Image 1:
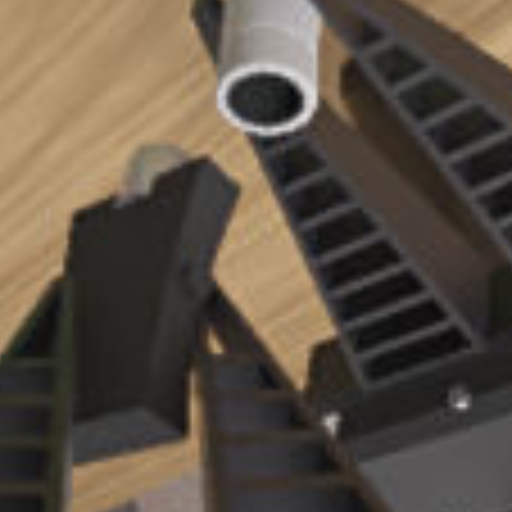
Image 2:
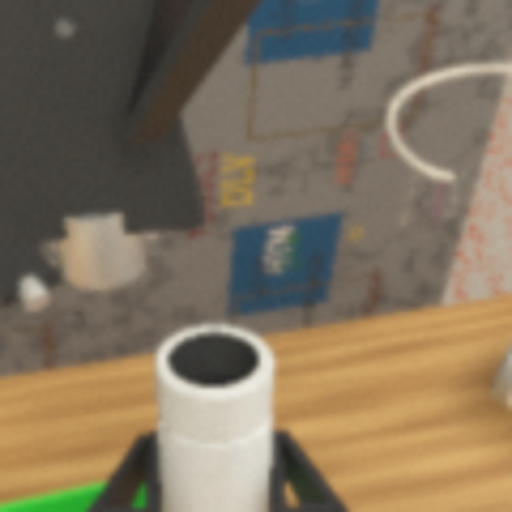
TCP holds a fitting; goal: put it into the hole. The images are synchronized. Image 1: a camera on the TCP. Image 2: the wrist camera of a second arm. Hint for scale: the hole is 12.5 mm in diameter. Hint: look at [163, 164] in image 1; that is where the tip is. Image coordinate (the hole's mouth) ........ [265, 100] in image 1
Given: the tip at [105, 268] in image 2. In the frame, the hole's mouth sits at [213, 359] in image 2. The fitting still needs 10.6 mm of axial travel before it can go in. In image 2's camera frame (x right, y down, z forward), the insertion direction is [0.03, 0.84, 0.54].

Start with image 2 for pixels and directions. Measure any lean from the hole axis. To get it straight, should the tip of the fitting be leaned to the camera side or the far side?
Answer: Lean it 3° to the far side.

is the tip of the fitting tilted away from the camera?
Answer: no

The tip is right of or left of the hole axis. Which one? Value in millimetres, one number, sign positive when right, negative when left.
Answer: -14

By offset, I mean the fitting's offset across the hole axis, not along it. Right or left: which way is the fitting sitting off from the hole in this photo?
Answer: left

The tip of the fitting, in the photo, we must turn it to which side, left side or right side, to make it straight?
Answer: left

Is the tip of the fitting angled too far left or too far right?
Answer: Too far right

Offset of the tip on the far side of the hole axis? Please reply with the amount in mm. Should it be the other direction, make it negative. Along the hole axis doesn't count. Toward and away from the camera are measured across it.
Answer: 7

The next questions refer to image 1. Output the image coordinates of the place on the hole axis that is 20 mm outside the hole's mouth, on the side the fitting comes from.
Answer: [257, 200]

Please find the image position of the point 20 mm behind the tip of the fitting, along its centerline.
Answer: [136, 269]

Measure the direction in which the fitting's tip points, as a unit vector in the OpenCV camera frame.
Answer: [0.24, -0.70, 0.67]

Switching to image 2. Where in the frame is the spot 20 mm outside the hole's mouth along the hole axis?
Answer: [211, 229]

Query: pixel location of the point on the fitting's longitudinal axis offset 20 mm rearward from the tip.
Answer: [85, 130]

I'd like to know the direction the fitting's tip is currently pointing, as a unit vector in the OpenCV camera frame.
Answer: [0.10, 0.86, 0.49]

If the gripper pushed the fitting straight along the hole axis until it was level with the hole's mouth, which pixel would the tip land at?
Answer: [110, 333]

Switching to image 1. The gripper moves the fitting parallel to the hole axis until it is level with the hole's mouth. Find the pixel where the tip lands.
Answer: [171, 114]
